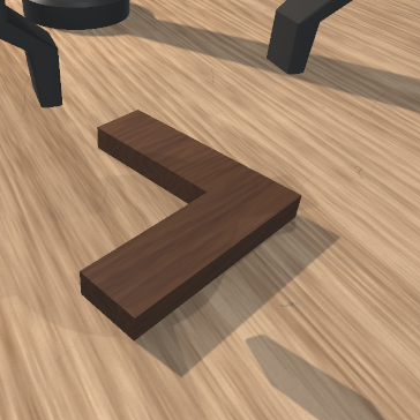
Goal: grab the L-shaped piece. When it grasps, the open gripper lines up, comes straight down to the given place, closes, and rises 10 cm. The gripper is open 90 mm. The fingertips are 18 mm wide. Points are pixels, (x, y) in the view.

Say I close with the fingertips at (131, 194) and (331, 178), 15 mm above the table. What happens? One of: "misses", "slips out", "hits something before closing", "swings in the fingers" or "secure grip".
misses
